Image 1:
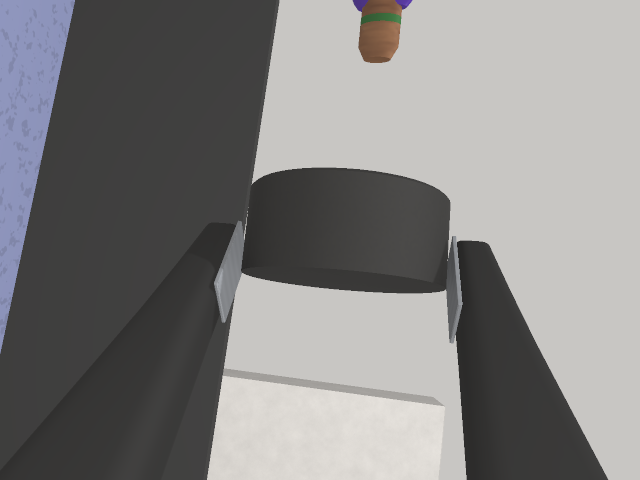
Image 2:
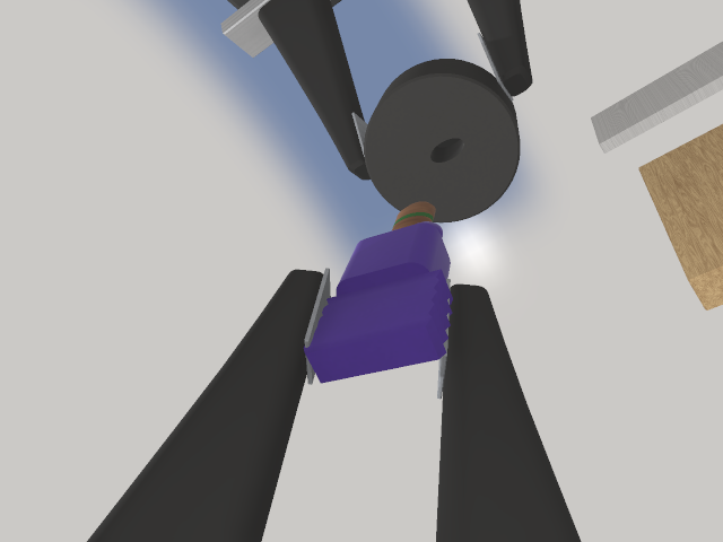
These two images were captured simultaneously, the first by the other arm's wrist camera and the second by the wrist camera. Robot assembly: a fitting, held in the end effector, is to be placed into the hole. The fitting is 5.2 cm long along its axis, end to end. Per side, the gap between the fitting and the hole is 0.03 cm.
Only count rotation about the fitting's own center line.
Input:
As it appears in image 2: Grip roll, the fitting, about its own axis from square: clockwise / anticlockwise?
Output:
anticlockwise
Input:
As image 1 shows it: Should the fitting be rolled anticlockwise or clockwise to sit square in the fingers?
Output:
anticlockwise
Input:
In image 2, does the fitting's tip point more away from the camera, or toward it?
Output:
away
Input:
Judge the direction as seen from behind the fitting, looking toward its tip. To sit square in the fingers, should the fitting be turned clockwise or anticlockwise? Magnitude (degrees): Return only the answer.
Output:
clockwise, 24°
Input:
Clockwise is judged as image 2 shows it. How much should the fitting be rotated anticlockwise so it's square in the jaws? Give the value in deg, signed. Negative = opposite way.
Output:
-24
